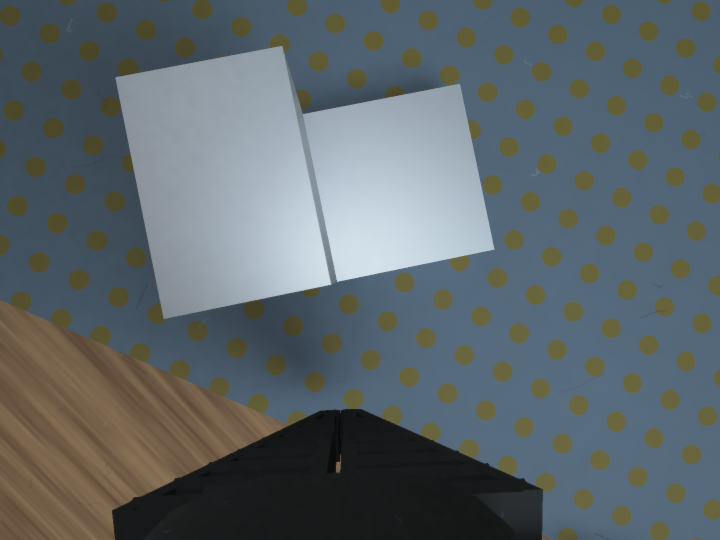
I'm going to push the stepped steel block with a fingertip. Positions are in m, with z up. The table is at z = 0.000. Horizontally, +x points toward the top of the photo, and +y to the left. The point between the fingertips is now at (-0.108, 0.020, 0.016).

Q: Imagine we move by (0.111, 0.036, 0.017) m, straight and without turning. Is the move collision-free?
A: No

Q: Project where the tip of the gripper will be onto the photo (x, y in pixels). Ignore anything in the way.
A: (209, 43)

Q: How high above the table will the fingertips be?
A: 0.033 m
